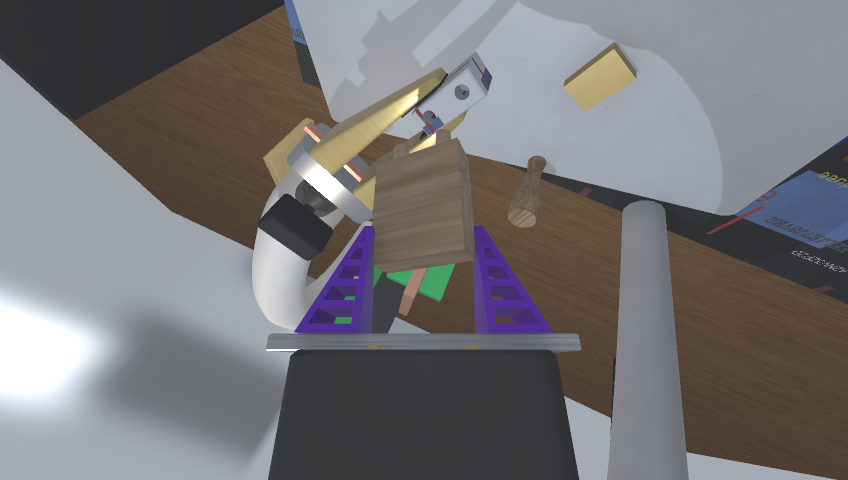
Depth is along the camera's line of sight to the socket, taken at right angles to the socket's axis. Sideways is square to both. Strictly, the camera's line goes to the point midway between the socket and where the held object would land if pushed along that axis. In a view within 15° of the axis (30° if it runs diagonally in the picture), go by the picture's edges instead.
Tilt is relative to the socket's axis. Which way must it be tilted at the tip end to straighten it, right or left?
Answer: right

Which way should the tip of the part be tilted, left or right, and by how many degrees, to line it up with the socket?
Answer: Right, 21 degrees

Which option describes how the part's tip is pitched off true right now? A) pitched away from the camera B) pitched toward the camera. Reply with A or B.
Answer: B

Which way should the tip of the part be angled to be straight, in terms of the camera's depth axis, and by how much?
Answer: Away from the camera, 9°

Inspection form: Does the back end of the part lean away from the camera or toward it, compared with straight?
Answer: The back end leans 9° away from the camera.

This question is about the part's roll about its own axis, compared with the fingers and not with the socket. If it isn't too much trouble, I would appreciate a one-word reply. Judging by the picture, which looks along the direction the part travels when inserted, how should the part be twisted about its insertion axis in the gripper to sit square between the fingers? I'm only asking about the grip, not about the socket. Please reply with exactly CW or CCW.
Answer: CW

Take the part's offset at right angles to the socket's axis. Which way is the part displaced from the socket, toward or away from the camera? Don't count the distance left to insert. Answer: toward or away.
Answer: away

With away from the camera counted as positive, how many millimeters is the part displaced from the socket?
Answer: 10 mm

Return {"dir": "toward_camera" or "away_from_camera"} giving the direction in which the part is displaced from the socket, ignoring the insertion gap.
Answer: {"dir": "away_from_camera"}

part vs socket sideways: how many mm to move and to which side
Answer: 2 mm, right

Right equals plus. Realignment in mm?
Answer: 2 mm

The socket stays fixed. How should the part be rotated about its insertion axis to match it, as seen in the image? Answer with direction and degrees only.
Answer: counterclockwise 18 degrees
